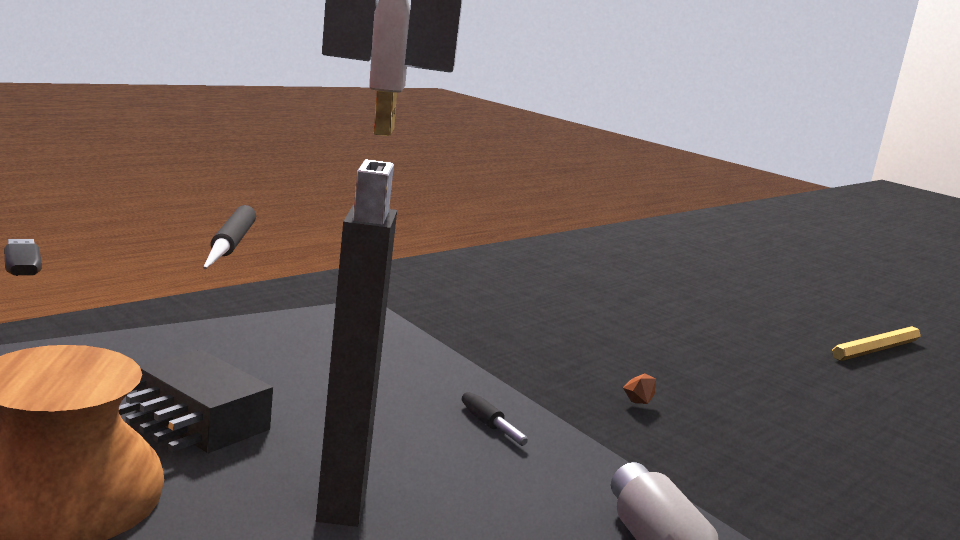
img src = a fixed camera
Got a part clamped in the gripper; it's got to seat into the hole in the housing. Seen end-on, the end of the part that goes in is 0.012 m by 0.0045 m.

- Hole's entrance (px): (376, 166)
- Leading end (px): (384, 131)
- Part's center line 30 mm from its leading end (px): (392, 20)
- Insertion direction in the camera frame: [-0.13, 0.95, 0.30]
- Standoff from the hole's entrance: 0.0105 m
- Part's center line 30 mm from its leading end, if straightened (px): (395, 20)
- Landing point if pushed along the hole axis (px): (380, 168)

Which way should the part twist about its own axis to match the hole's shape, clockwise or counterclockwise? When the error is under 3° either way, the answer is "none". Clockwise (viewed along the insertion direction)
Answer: none

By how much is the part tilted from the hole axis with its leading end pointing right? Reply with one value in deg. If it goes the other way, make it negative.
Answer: 1

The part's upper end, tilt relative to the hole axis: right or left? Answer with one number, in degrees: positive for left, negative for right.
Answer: 1
